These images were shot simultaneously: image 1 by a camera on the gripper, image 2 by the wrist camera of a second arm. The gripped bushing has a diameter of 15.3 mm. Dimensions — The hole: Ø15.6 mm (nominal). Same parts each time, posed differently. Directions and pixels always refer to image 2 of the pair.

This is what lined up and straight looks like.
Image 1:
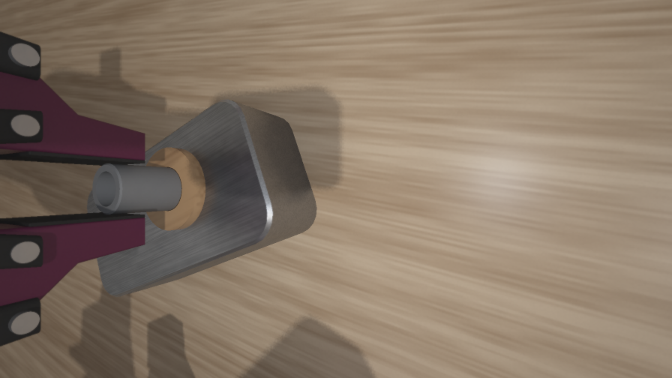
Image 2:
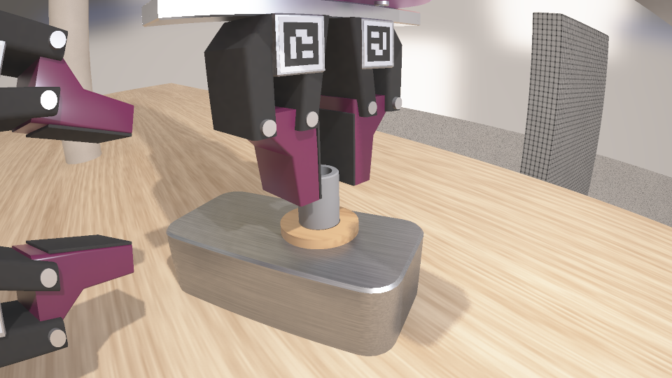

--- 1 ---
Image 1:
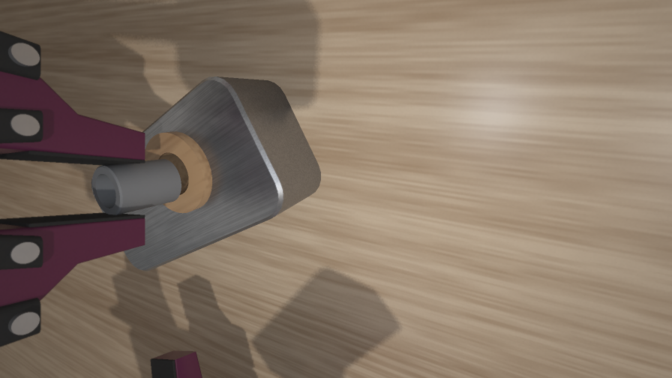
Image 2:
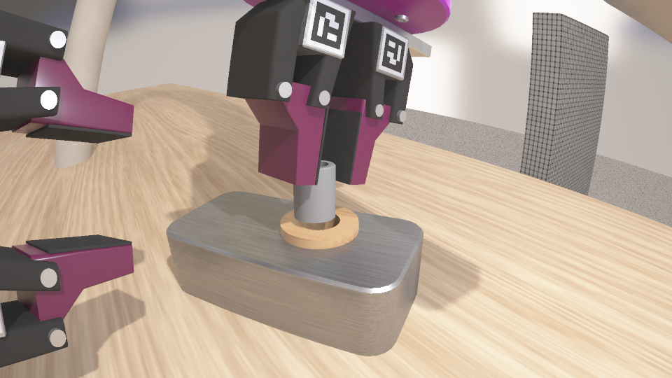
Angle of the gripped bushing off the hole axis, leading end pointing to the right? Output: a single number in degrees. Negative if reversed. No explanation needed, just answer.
-2
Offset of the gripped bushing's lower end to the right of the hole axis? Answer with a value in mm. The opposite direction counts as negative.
-1.6
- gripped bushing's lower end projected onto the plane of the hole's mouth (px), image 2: (315, 221)
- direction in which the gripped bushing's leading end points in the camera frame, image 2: [0.00, 0.96, 0.28]
